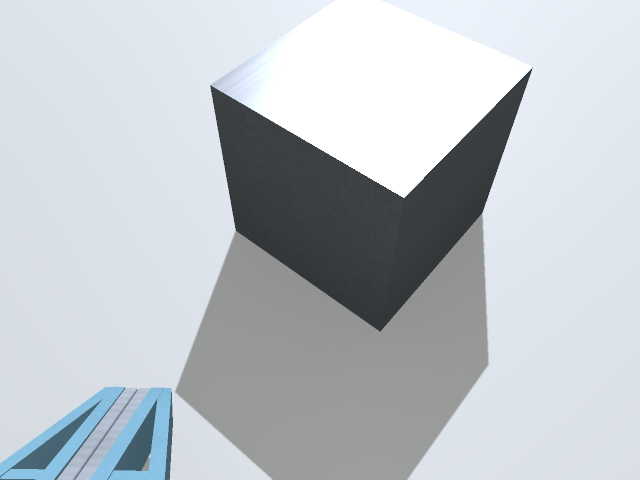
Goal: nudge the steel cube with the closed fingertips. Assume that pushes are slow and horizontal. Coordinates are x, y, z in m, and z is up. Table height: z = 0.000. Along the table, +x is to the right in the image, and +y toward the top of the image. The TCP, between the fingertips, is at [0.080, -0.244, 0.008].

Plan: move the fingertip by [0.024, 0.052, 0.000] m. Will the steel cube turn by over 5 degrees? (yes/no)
yes
